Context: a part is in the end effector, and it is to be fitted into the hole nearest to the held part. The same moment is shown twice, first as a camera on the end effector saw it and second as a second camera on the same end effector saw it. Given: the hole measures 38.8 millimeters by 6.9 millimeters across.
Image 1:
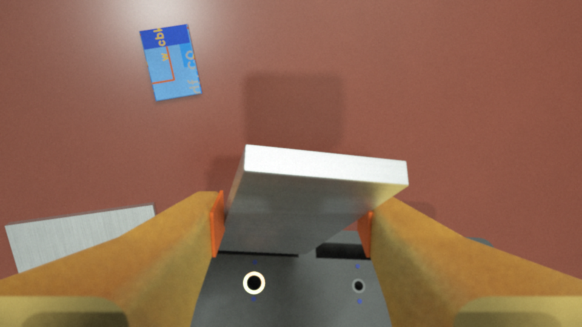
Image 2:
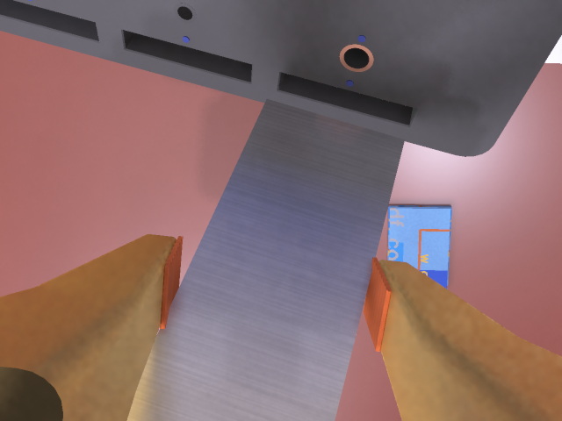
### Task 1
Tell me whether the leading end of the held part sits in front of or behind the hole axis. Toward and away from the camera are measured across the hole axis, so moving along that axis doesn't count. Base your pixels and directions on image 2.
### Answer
in front
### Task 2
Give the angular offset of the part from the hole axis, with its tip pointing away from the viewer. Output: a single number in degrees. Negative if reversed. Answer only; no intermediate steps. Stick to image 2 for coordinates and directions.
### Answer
1
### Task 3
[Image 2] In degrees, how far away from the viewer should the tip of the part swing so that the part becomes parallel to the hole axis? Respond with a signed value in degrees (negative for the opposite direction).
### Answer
-1
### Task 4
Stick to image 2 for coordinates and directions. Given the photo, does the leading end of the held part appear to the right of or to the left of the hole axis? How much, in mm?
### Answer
1 mm left
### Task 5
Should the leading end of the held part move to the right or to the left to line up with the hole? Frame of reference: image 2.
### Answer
right
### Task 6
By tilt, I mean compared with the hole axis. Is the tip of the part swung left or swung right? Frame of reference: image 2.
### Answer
It's swung right.
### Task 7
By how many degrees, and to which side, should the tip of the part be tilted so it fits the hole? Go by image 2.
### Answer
2° to the left
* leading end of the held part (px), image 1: (261, 244)
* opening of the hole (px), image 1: (255, 247)
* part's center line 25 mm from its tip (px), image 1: (273, 231)
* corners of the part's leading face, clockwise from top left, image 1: (215, 235), (305, 240), (305, 254), (214, 250)
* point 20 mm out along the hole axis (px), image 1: (261, 236)
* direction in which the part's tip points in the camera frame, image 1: [-0.23, 0.37, 0.90]
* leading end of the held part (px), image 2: (333, 126)
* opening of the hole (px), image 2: (345, 99)
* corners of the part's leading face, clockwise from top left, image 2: (266, 98), (405, 139), (398, 154), (265, 114)
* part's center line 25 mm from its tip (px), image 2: (308, 196)
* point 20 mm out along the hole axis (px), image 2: (329, 151)
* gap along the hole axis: 12 mm
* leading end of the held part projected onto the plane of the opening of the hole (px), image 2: (342, 94)
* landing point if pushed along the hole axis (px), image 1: (257, 250)
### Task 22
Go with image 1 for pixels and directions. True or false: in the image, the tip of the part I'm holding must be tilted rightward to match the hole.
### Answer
True
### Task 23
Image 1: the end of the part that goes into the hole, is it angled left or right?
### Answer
left
